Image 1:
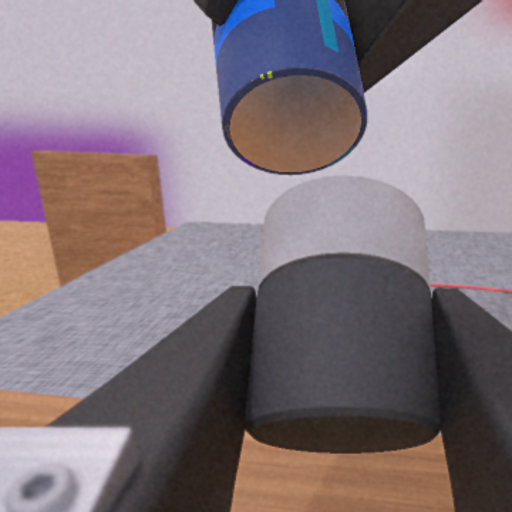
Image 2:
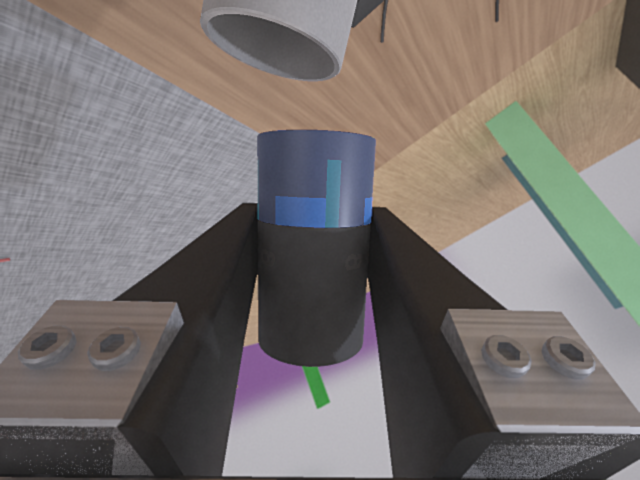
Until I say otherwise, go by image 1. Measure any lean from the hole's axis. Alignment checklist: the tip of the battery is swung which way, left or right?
right
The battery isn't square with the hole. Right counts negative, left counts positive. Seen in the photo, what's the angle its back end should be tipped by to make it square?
-10°
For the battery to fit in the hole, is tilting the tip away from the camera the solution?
No
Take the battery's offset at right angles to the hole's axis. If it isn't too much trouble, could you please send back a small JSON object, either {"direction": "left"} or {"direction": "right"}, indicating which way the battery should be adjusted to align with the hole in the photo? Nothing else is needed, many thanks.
{"direction": "right"}
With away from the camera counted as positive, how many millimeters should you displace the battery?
11.8 mm
